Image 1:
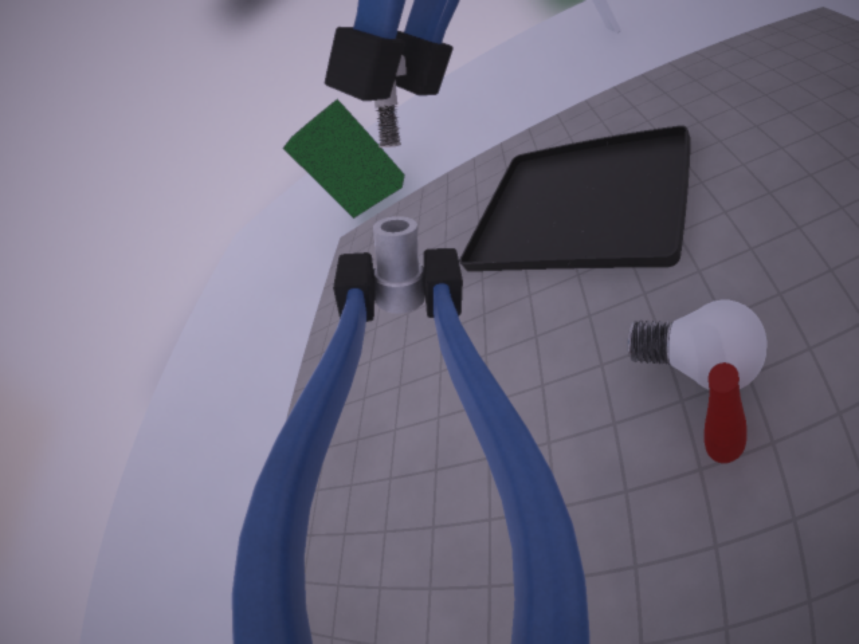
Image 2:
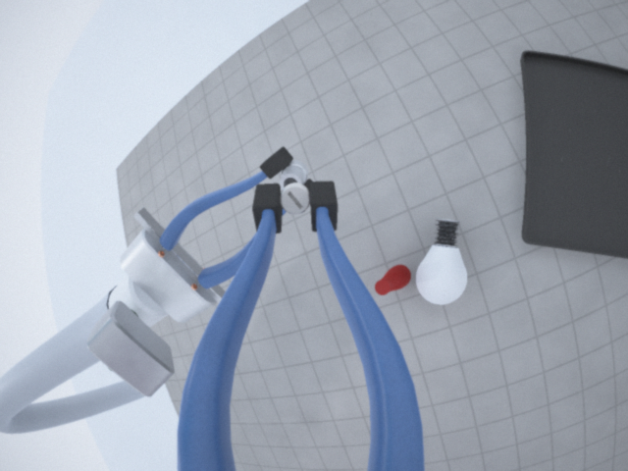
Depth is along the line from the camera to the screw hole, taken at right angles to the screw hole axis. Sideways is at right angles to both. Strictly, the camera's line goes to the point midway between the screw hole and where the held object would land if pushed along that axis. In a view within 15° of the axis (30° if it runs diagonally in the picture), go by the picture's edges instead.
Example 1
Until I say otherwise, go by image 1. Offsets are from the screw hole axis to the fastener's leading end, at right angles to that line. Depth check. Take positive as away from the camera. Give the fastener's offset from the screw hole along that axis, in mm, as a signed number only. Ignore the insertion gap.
+7
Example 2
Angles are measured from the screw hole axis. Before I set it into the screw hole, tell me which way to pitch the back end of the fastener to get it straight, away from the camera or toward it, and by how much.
Toward the camera by 9.0°
